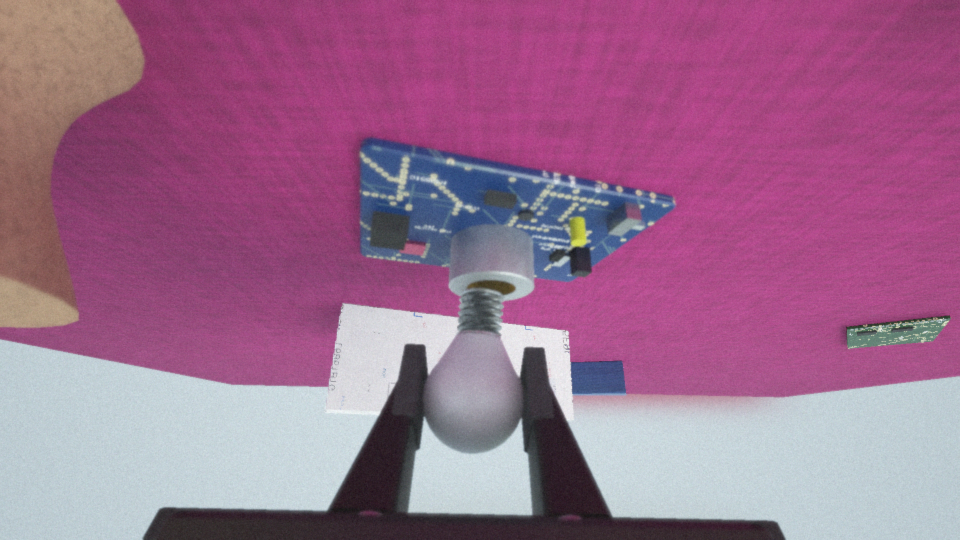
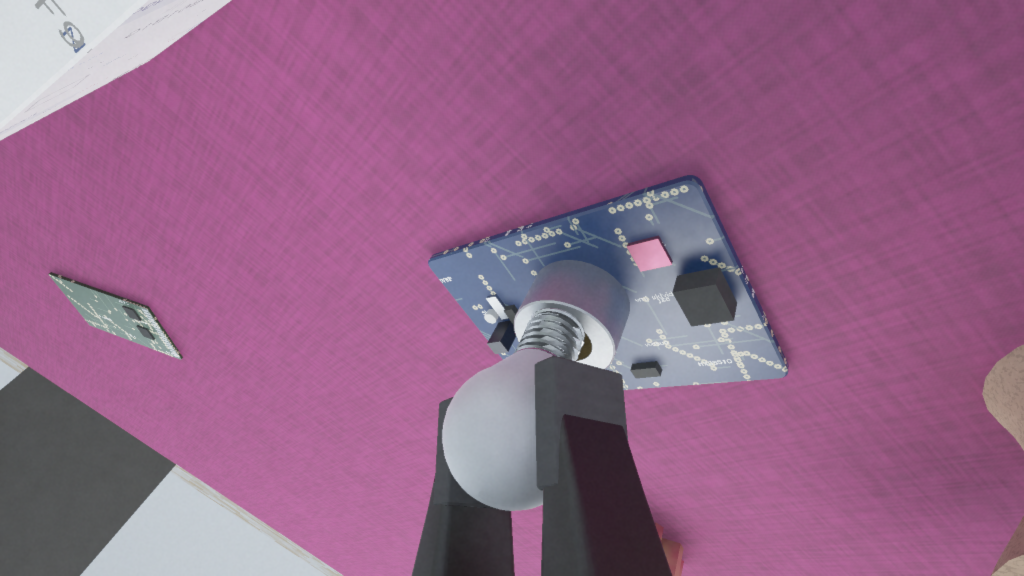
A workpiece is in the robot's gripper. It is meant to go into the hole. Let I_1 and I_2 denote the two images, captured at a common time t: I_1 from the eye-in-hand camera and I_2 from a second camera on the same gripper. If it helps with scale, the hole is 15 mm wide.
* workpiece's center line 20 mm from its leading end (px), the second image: [531, 392]
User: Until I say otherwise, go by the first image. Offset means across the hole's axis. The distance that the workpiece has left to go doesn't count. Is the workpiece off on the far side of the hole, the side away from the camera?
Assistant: Yes
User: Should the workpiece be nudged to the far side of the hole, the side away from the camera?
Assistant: No
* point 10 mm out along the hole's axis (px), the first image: [490, 320]
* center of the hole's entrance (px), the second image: [562, 340]
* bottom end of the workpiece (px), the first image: [482, 294]
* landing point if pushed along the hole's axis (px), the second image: [558, 326]
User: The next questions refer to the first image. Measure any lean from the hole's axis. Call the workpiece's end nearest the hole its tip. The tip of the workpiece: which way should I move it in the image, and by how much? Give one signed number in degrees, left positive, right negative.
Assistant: 3.6°
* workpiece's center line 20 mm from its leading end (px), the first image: [476, 359]
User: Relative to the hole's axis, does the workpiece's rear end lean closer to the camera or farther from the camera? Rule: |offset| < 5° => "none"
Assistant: none
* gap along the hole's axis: 0.5 mm
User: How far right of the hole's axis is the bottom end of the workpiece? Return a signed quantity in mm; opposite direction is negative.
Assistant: -2.7
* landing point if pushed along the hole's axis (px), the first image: [482, 292]
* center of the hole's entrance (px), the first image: [491, 288]
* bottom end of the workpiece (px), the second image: [557, 327]
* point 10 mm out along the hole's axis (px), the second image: [548, 371]
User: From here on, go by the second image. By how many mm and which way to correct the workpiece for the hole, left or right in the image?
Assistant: 2.3 mm right
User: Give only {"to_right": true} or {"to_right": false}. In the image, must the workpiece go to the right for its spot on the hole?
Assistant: {"to_right": true}
